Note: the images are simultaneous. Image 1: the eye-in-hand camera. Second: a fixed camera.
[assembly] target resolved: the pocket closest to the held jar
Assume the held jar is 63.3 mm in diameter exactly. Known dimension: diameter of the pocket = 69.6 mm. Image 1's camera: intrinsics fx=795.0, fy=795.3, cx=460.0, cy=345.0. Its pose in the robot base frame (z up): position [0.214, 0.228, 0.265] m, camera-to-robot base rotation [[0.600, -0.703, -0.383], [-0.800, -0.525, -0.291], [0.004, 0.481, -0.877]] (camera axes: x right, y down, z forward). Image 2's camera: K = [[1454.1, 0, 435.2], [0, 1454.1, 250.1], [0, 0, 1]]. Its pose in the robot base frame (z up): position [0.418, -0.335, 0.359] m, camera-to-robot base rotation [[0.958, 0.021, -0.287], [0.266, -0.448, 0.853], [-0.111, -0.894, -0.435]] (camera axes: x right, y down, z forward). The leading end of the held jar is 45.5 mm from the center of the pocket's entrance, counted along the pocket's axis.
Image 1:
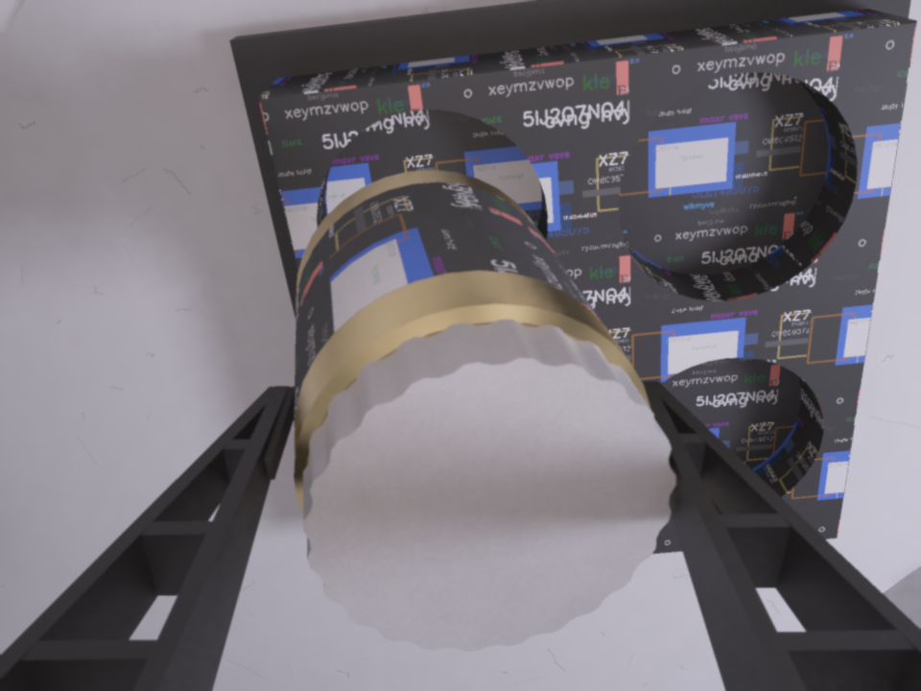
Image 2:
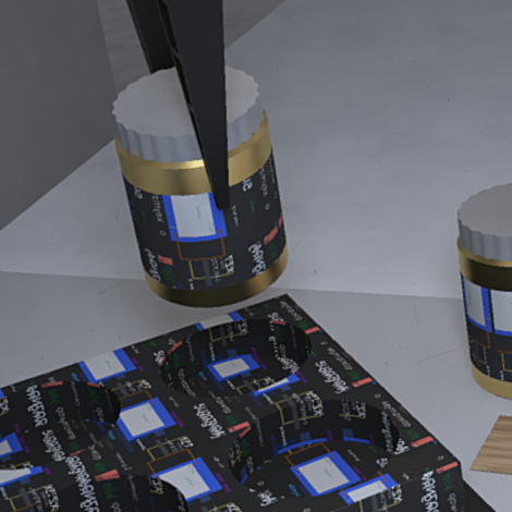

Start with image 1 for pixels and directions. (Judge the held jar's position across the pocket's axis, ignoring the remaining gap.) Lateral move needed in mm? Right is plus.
0.6 mm
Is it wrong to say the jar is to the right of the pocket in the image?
Yes
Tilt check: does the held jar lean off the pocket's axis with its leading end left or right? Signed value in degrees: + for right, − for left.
-10
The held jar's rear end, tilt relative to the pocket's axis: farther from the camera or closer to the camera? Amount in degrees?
0 degrees
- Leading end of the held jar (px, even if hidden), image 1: (425, 291)
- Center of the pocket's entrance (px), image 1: (432, 227)
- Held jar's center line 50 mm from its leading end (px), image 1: (458, 400)
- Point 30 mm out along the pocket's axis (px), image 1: (429, 266)
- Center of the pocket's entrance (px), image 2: (235, 356)
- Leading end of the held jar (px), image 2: (217, 267)
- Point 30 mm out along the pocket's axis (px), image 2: (224, 298)
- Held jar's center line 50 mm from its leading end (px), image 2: (199, 171)
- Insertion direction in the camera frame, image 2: [0.11, 0.89, 0.43]
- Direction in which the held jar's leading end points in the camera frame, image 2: [0.07, 0.81, 0.58]
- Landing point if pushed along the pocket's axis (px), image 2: (235, 355)
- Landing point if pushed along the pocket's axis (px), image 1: (430, 227)
